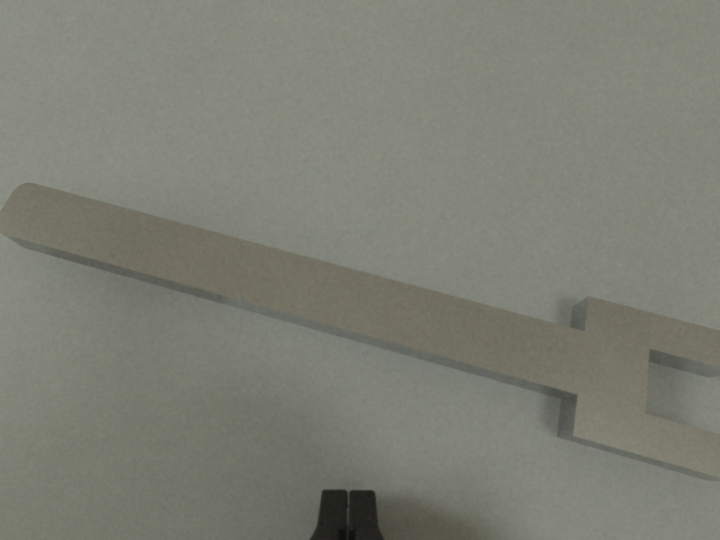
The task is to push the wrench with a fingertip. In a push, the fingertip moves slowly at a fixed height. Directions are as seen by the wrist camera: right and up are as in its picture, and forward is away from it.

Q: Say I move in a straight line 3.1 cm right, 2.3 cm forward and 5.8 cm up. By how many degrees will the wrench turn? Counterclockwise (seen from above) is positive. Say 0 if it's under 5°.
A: 18

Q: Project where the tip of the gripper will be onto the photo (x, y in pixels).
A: (463, 258)

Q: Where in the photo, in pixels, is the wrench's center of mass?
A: (380, 312)
